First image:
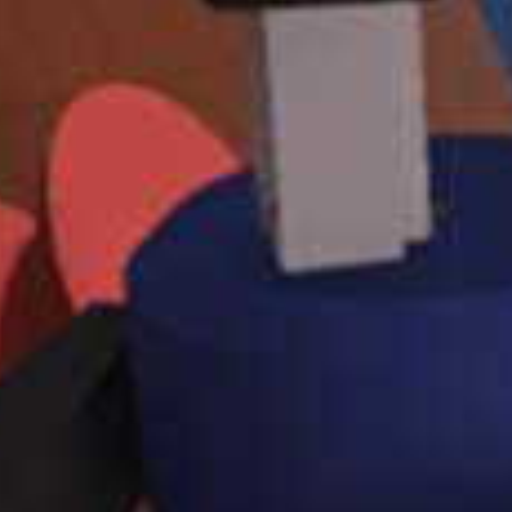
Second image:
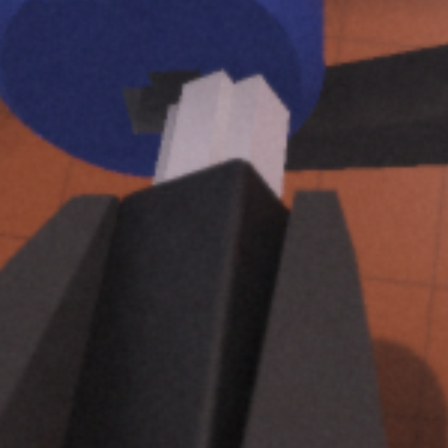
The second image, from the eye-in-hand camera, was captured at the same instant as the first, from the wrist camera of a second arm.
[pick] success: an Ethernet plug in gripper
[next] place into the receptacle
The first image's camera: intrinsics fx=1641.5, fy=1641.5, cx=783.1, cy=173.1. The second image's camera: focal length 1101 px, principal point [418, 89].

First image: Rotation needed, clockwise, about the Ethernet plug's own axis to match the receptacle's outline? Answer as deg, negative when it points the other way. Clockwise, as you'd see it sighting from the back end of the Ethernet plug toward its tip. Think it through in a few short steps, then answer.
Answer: Across its tip, its midline runs from [251, 247] to [402, 230]
Matched to the receptacle, that would run from [254, 238] to [402, 239]
So it's rolled about 23° counterclockwise
Answer: +23
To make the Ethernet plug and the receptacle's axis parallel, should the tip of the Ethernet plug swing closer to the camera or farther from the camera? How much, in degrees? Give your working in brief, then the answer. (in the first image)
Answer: Tip at [328, 238]
10 mm back along its center line: [317, 73]
If it were straight, that would be at [315, 75]
The difference has a component of 2.0 px farther from the camera
At about 4.21 px/mm, that's 2.0 / 4.21 = 0.5 mm
Its back end leans asin(0.5 / 10) = 3° that way, so its tip points closer to the camera
Answer: 3 degrees farther
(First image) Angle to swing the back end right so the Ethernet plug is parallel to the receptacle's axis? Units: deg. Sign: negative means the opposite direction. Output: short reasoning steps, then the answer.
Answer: Tip at [328, 238]
10 mm back along its center line: [317, 73]
If it were straight, that would be at [315, 75]
The difference has a component of 2.2 px right
At about 18.0 px/mm, that's 2.2 / 18.0 = 0.1 mm
Its back end leans asin(0.1 / 10) = 1° that way, so its tip points left
Answer: -1
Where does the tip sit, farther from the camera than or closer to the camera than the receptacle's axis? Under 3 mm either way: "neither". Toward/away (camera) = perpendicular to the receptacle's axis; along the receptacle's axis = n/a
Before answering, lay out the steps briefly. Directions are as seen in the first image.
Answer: The first image: tip at [328, 238], receptacle at [349, 216]
The second image: tip at [229, 108], receptacle at [182, 108]
Let g be the gap along the axis, d the offset away from the first image's camera, and s the offset to the right in the first image
s ≈ -1.3 mm
In the first image it looks -1.2 mm out along the axis: 0.95 g + 0.32 d = -1.2
In the second image it looks 5.1 mm across the axis (right is positive): -0.87 d - 0.49 s = 5.1
Solving: g = 0.5 mm, d = -5.1 mm
Answer: Closer
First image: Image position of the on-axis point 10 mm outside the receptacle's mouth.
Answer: [337, 61]
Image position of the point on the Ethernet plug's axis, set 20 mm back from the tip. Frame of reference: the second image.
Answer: [207, 250]
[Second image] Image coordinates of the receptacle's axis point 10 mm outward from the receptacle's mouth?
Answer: [173, 174]
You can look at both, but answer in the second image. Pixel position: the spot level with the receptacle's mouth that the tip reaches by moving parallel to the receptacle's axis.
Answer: [230, 105]
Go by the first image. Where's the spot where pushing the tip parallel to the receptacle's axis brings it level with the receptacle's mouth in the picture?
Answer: [329, 246]
